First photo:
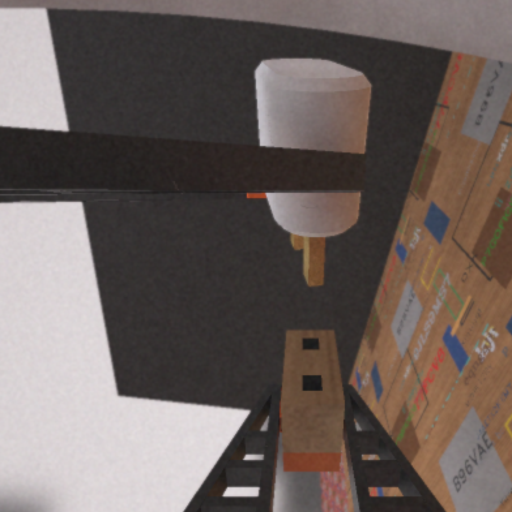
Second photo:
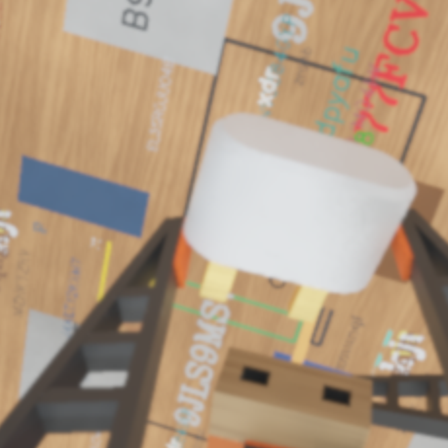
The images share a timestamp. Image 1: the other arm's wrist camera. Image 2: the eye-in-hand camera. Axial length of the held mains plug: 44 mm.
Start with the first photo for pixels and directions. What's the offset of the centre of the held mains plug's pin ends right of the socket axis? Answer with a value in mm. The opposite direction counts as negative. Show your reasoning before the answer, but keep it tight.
Tip at (305, 261), socket at (311, 361)
Gap along the axis ≈ 25.6 mm
Pushed straight in, it lands at (305, 339)
Its miss has a component of 6.4 px left
Scale that way ≈ 3.22 px/mm
Offset = 6.4 / 3.22 = 2.0 mm
Answer: -2.0
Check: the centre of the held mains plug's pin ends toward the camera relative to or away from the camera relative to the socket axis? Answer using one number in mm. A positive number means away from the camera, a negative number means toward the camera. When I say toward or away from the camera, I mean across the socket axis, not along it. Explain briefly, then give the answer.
The first photo: tip at (305, 261), socket at (311, 361)
The second photo: tip at (256, 305), socket at (295, 385)
Let g be the gap along the axis, d the offset away from the first photo's camera, and s the offset to the right in the first photo
s ≈ -2.0 mm
In the first photo it looks 28.9 mm out along the axis: 0.85 g + 0.52 d + 0.01 s = 28.9
In the second photo it looks -13.5 mm across the axis (right is positive): -1.0 d - 0.01 s = -13.5
Solving: g = 25.8 mm, d = 13.5 mm
Answer: 13.5
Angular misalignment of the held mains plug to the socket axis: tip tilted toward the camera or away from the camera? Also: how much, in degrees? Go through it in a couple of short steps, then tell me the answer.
If it were straight, the held mains plug would be seen about 73° from end-on
It's seen about 63° from end-on
Its rear end leans 73 - 63 = 10° toward the camera, so its tip points away from the camera
Answer: 10° away
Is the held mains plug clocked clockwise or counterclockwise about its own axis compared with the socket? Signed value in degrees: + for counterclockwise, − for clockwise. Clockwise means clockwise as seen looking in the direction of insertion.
11
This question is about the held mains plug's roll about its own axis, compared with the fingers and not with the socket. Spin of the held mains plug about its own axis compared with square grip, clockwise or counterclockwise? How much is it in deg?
1° clockwise
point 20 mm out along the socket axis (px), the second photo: (308, 329)
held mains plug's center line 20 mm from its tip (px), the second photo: (282, 241)
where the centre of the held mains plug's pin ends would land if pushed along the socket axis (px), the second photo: (244, 378)
